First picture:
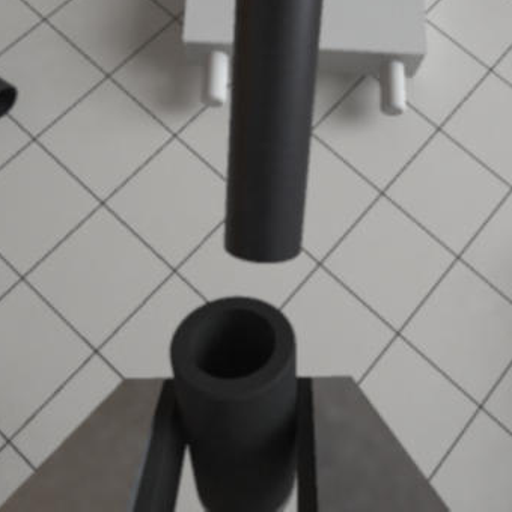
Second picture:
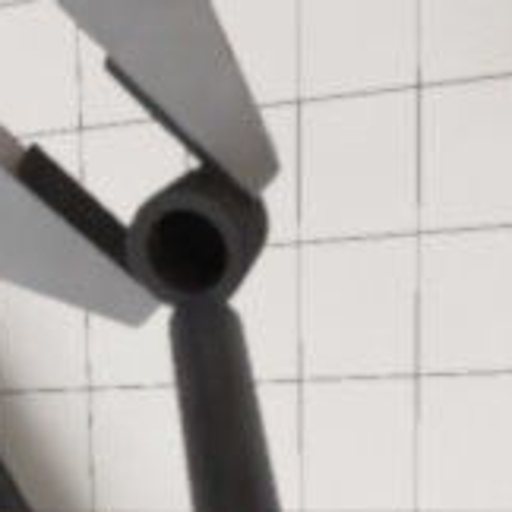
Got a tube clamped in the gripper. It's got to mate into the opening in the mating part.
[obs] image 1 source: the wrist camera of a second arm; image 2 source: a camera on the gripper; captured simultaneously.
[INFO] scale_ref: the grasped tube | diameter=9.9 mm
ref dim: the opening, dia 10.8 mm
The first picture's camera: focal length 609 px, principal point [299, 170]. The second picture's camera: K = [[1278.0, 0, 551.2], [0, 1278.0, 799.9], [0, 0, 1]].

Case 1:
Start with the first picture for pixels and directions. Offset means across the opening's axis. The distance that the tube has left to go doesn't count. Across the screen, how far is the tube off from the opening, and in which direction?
5 mm to the right
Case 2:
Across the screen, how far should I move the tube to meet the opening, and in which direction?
5 mm to the left
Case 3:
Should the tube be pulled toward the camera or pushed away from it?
pulled
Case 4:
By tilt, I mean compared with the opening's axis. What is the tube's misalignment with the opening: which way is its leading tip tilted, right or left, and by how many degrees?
Left, 7 degrees
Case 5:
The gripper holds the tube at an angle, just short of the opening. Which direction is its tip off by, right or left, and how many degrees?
Left, 7 degrees
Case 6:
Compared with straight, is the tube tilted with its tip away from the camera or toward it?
It's tilted with its tip toward the camera.
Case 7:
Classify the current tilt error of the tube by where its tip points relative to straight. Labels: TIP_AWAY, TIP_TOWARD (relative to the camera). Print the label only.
TIP_TOWARD
